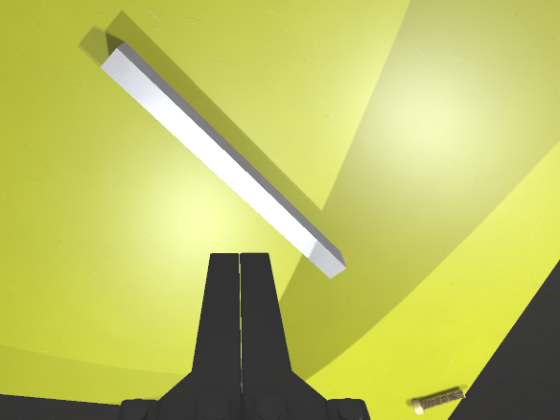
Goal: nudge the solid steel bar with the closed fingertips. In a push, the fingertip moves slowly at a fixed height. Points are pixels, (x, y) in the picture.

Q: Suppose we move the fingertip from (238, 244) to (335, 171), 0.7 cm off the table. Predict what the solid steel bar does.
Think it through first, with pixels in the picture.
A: In the picture, it goes mostly right.
The center of mass is at (239, 174).
The push's line passes below the center of mass.
Pushing right, below the center of mass, turns it counterclockwise.
Answer: It slides, and turns counterclockwise by about 30° (seen from above).
